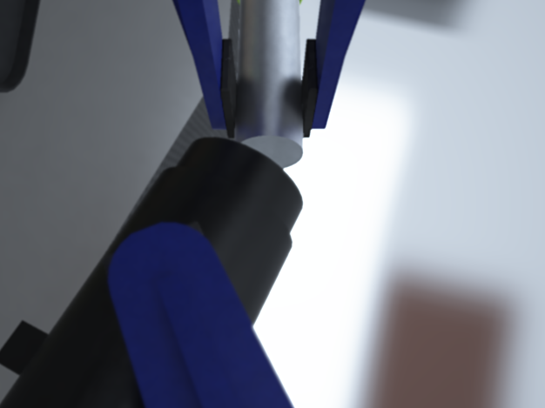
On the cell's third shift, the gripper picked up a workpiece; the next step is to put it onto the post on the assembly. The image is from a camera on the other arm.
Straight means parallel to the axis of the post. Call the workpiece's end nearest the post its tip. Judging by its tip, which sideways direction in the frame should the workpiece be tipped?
Left

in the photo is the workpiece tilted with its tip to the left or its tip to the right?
right

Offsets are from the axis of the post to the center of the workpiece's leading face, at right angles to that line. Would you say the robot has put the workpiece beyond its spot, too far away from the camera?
No

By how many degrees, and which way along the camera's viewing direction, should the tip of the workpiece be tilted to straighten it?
4° toward the camera

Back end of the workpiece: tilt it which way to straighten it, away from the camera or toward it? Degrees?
Away from the camera, 4°

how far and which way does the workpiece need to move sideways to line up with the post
5.2 mm right

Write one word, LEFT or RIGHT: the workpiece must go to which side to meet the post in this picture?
RIGHT

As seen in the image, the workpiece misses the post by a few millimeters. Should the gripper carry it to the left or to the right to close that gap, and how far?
To the right, 5.2 mm
